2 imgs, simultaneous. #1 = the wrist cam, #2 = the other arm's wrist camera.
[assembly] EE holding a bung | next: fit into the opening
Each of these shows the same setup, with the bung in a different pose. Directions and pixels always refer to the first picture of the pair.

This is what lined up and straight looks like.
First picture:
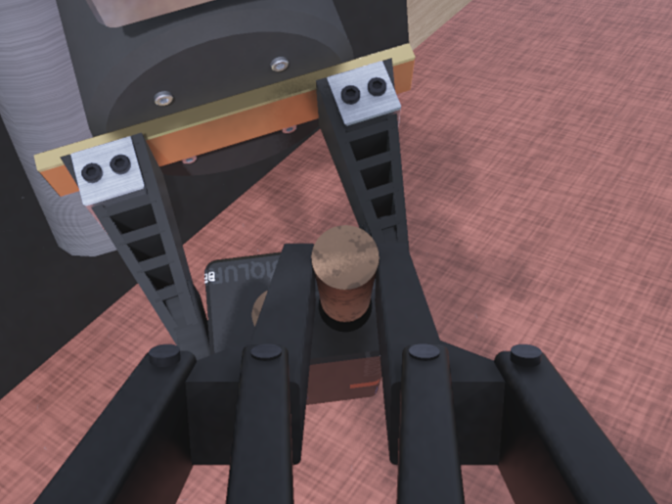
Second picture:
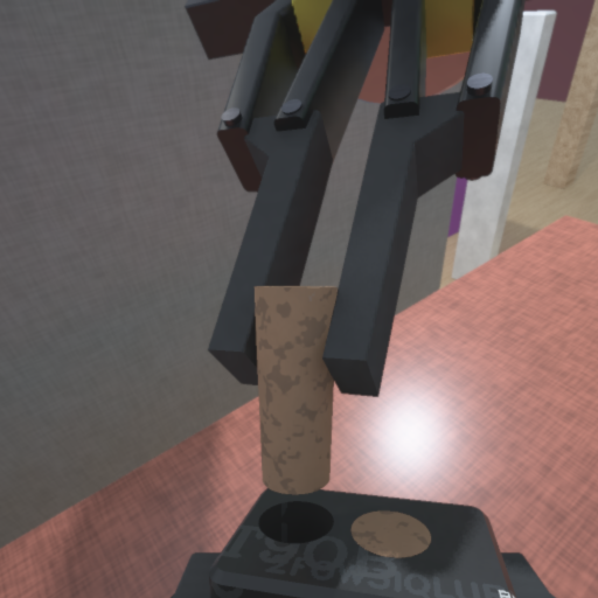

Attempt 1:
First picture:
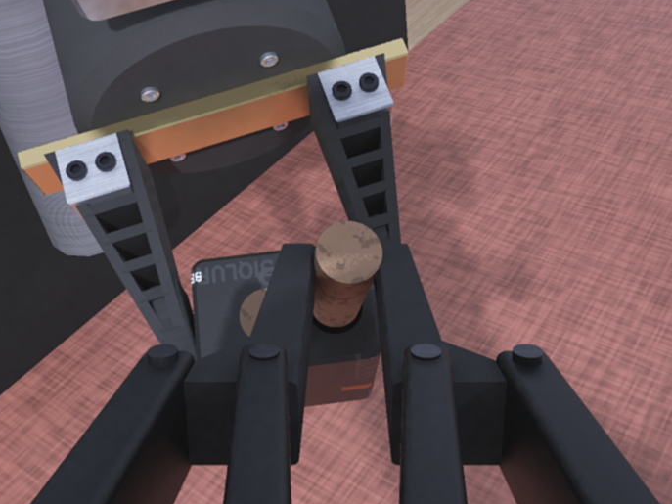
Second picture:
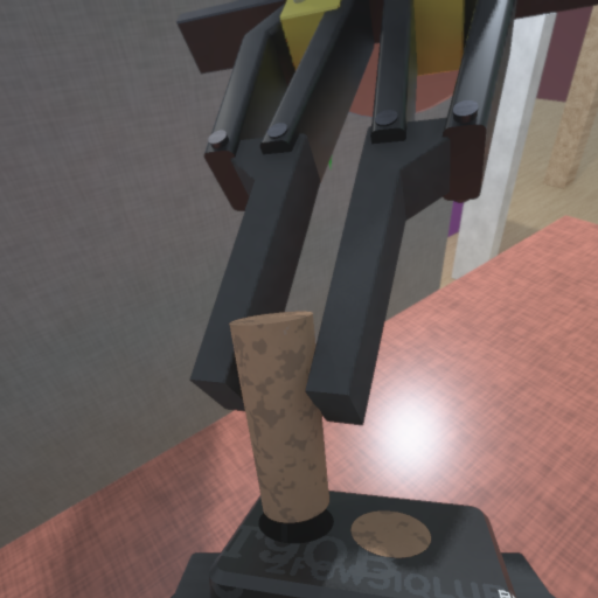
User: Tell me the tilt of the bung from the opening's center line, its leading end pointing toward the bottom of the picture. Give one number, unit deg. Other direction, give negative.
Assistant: 4
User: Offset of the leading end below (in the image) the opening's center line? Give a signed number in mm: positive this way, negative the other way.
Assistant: 0
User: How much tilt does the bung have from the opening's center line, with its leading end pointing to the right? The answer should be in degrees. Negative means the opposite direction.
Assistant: -6

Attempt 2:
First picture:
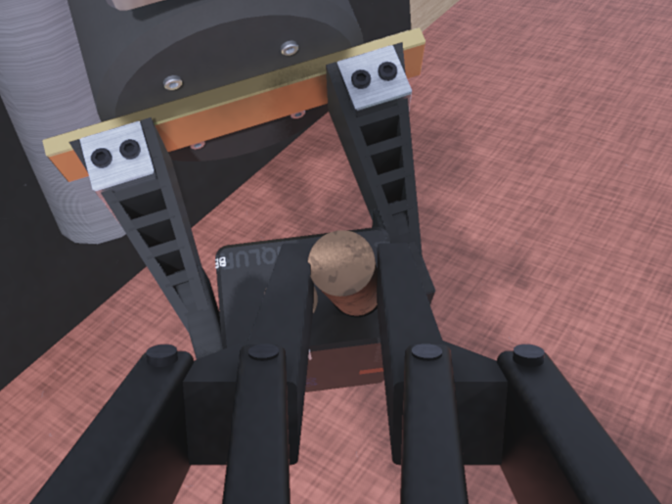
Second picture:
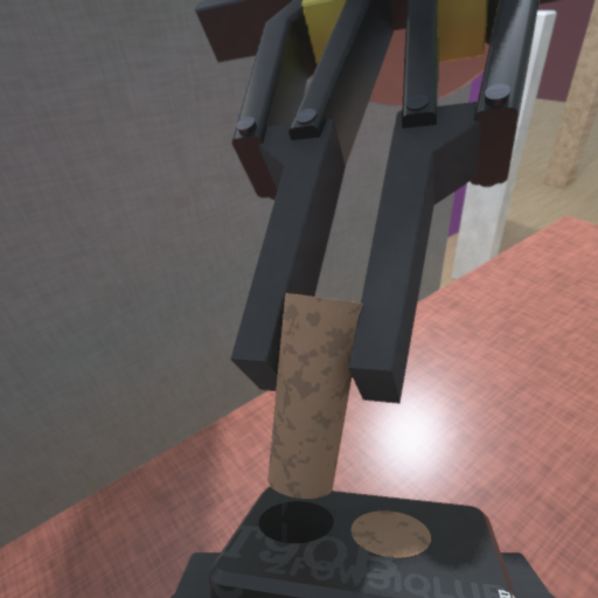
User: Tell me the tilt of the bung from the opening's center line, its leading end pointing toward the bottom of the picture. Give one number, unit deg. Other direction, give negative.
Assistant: -4
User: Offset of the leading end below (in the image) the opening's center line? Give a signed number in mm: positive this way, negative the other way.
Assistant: 2
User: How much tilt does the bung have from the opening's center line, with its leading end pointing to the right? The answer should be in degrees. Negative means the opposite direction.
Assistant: 6

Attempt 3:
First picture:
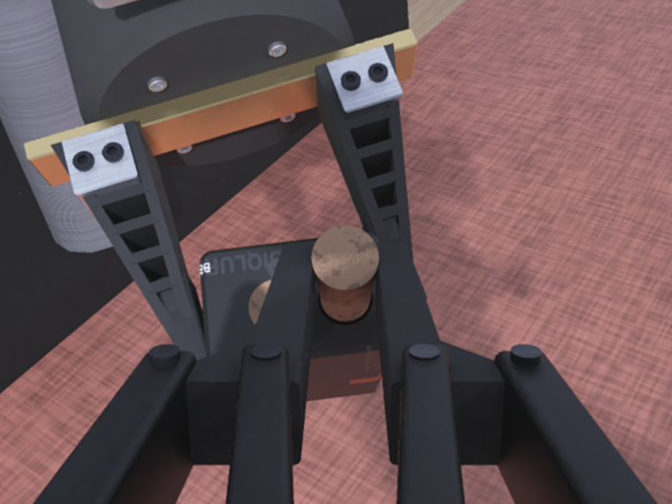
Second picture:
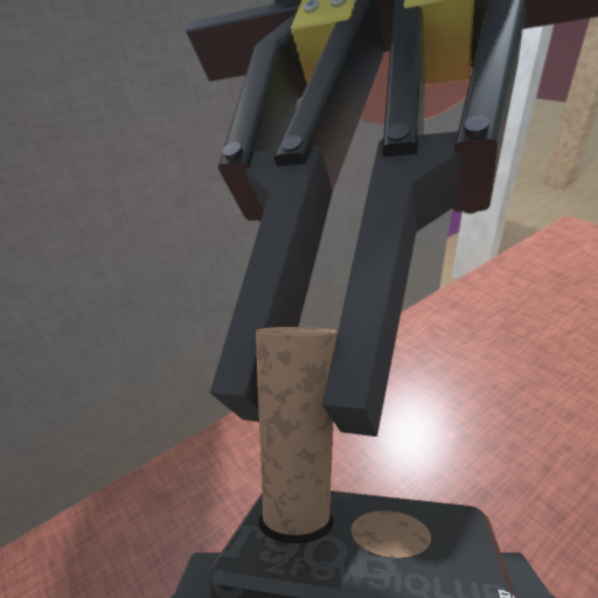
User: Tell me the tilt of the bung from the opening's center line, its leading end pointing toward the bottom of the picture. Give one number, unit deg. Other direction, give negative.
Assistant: 0
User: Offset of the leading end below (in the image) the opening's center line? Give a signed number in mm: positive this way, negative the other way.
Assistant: 0
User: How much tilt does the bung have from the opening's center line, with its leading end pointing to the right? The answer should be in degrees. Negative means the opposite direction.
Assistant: 0

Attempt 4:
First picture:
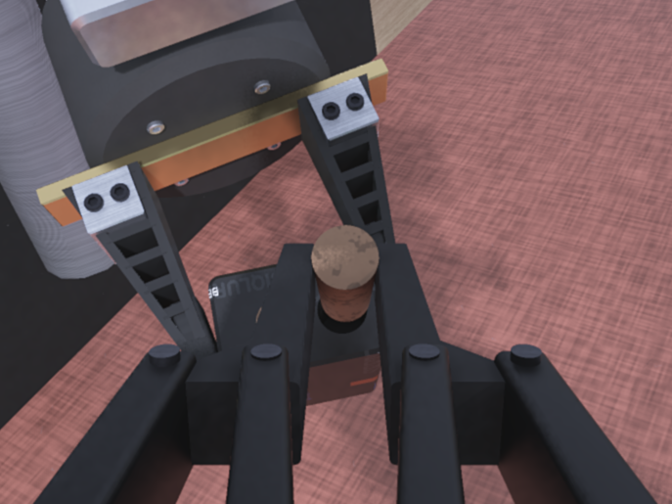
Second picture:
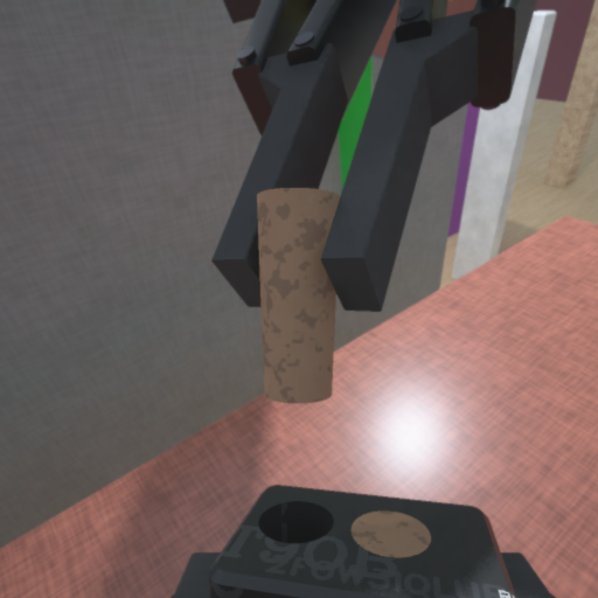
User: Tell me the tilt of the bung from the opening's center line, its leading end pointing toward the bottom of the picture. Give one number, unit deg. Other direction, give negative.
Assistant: 0
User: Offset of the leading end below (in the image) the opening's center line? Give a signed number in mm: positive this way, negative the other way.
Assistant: 3
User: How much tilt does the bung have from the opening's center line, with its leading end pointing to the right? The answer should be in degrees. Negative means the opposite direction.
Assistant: 0

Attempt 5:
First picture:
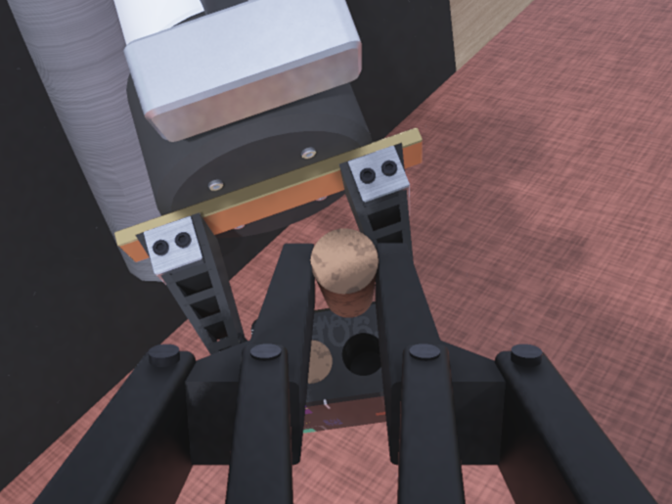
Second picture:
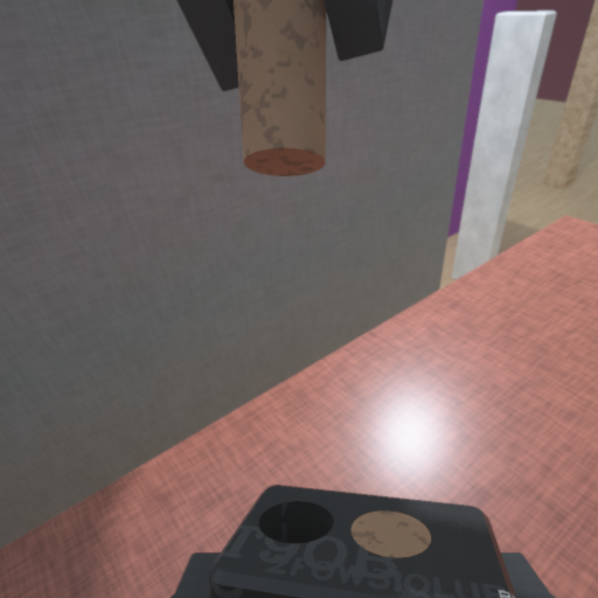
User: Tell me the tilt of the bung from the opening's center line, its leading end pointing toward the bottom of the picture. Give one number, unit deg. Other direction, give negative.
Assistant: -3
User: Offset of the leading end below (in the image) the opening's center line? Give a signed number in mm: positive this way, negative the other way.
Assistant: -4
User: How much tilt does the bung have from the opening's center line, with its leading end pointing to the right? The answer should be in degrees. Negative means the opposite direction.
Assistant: -3
